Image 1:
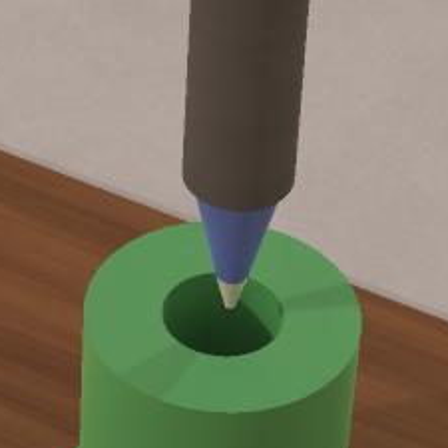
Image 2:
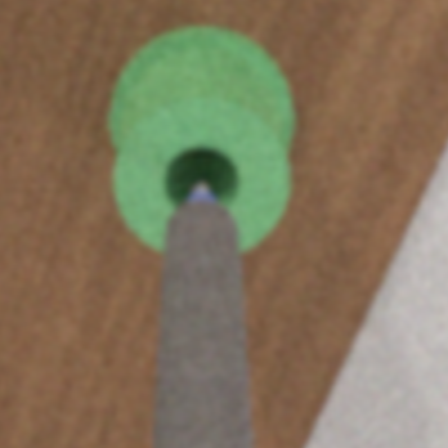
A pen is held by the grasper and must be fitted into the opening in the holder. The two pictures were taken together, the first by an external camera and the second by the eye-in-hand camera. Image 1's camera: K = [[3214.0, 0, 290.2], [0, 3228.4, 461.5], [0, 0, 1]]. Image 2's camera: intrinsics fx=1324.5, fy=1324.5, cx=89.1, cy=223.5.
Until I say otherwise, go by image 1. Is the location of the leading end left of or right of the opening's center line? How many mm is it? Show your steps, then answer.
Leading end at x=230, y=304, opening at x=222, y=314
Gap along the axis ≈ 1.2 mm
Pushed straight in, it lands at x=229, y=314
Its miss has a component of 6.6 px right
Scale that way ≈ 11.42 px/mm
Offset = 6.6 / 11.42 = 0.6 mm
Final answer: right, 0.6 mm

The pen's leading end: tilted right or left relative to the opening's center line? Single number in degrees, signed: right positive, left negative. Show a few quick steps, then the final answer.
Leading end at x=230, y=304
20 mm back along its center line: x=241, y=127
If it were straight, that would be at x=243, y=127
The difference has a component of 1.5 px left
At about 12.06 px/mm, that's 1.5 / 12.06 = 0.1 mm
Its back end leans asin(0.1 / 20) = 0° that way
Final answer: 0

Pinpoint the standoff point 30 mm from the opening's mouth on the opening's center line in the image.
x=242, y=42

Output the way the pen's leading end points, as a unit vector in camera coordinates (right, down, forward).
[-0.06, 0.70, 0.71]

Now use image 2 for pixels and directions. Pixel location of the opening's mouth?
x=201, y=182

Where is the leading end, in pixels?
x=201, y=189

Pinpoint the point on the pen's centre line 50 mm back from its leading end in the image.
x=202, y=372

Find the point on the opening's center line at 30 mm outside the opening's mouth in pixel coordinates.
x=201, y=278

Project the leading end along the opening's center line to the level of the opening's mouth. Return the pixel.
x=201, y=186

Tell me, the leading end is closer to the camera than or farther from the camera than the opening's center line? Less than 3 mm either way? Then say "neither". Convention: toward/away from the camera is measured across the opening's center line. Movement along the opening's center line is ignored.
neither

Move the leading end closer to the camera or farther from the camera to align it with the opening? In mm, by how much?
closer, 0.6 mm
